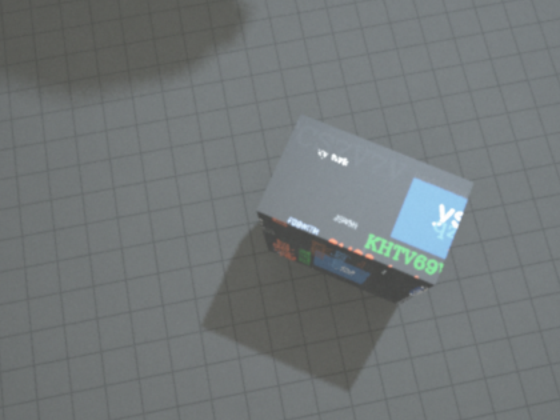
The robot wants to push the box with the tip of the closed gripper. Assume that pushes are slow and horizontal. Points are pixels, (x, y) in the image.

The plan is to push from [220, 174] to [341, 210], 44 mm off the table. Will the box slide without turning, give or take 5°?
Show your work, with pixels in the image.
In the image, it goes mostly right.
The center of mass is at [355, 221]. Projected to the push's height, it's at [358, 213].
The push's line passes through the center of mass.
Pushing right, through the center of mass, slides it with almost no turn.
Answer: Yes.
